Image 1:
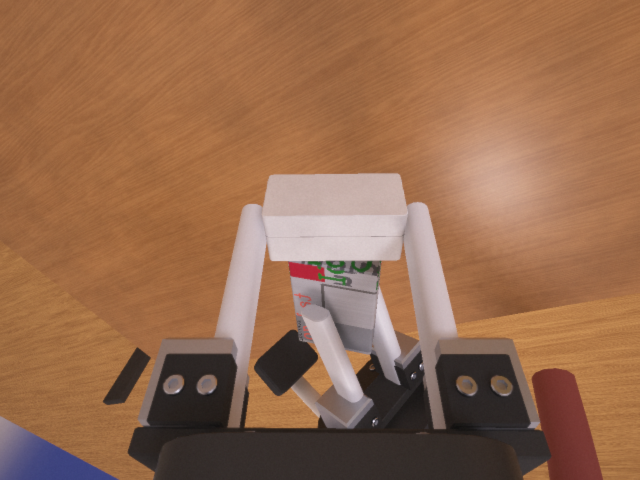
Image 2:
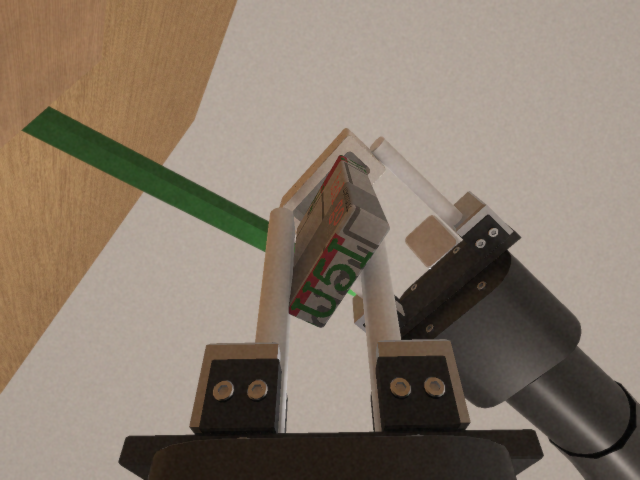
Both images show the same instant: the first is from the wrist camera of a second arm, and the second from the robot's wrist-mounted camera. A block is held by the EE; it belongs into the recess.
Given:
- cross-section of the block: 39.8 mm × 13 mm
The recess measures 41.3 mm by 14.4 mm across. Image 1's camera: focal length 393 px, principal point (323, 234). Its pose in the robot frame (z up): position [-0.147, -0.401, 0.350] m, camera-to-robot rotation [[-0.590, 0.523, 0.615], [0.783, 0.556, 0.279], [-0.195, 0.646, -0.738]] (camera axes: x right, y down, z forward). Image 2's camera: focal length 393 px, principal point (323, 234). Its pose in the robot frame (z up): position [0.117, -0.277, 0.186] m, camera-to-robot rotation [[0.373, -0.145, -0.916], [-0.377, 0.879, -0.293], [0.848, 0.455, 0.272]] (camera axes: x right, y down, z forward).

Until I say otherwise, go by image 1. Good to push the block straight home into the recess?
No. Roll the block 13° clockwise, as seen from its rear end. Then slide it straight in.
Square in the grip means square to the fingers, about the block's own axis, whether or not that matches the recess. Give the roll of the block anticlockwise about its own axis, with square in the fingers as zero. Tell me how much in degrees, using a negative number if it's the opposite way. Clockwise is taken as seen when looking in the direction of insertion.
-30
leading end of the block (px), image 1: (334, 256)
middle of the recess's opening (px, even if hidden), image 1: (334, 238)
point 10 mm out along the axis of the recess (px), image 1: (334, 254)
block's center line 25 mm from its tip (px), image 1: (335, 292)
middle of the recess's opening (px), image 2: (330, 192)
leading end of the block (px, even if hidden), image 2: (329, 199)
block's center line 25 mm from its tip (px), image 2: (331, 220)
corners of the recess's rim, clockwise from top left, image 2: (349, 149), (372, 170), (312, 232), (290, 213)
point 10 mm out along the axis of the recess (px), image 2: (330, 199)
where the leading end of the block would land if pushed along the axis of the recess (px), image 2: (329, 192)
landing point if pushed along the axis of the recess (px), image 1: (334, 238)
